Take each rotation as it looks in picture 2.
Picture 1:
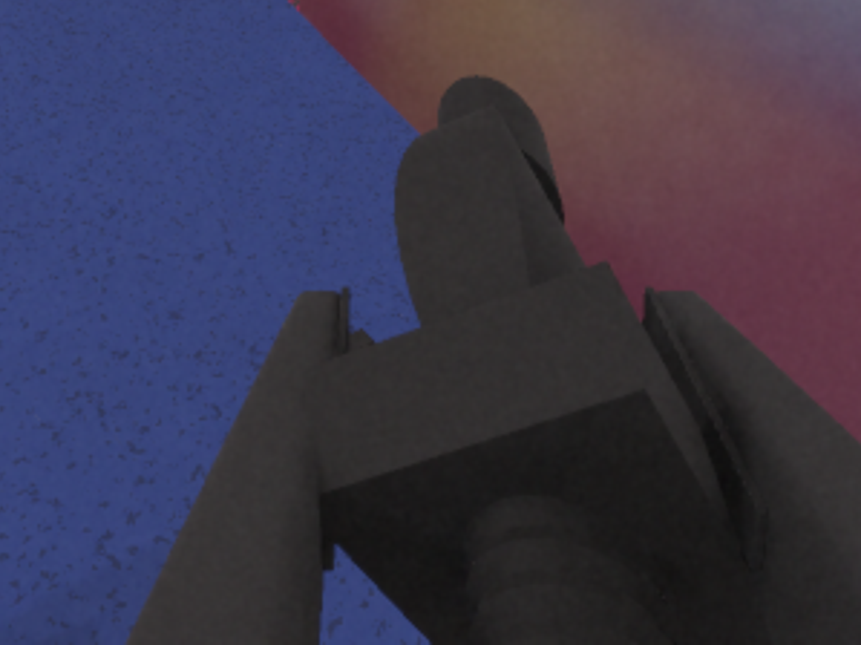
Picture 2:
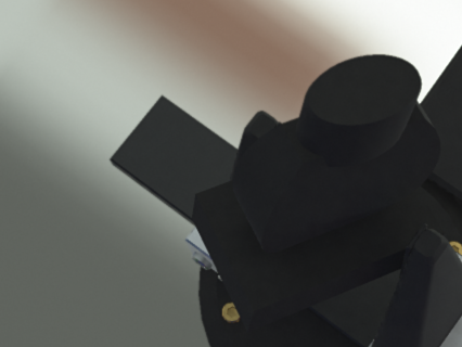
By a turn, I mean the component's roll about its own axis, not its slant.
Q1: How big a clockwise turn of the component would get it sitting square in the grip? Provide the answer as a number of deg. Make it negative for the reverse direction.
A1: -27
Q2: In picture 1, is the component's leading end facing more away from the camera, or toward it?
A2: Away
